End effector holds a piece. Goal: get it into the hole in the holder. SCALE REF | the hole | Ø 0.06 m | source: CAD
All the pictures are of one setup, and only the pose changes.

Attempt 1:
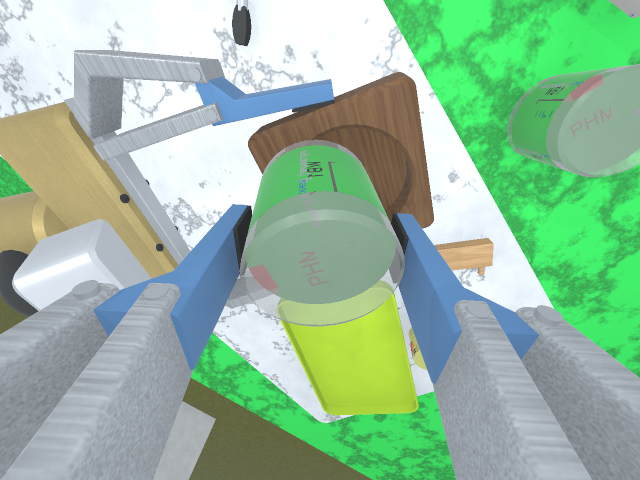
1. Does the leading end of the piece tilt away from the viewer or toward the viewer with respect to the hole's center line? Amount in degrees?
0°

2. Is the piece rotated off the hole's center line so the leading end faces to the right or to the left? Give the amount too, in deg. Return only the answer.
9° left

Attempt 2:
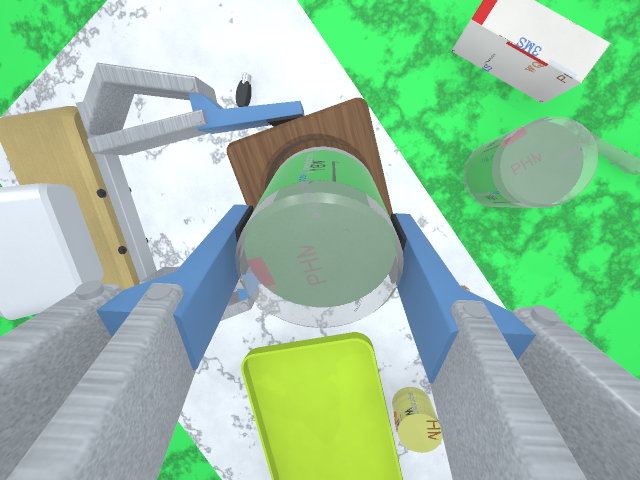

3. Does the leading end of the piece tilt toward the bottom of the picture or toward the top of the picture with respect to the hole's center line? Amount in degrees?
14° up

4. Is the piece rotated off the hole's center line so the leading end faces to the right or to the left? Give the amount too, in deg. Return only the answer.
4° left

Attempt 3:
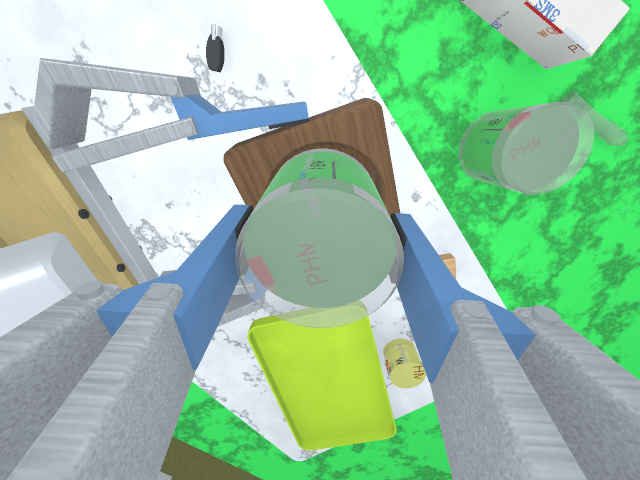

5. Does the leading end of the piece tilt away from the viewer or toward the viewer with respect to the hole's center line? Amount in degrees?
2° away

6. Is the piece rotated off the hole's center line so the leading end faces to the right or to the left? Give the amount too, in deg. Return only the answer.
2° right

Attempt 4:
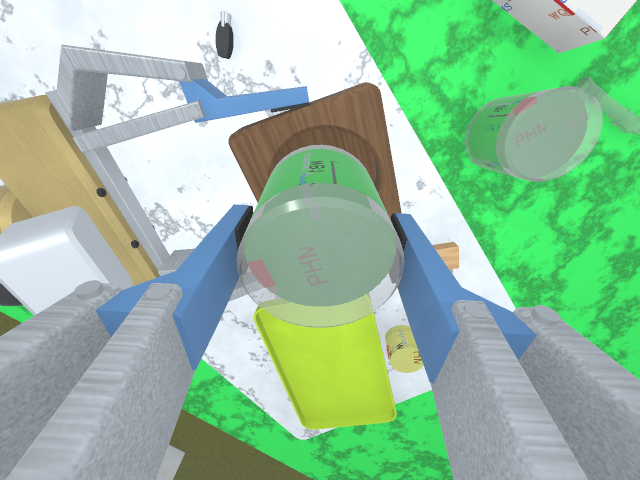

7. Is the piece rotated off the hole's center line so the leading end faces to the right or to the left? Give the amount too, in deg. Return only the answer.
2° left
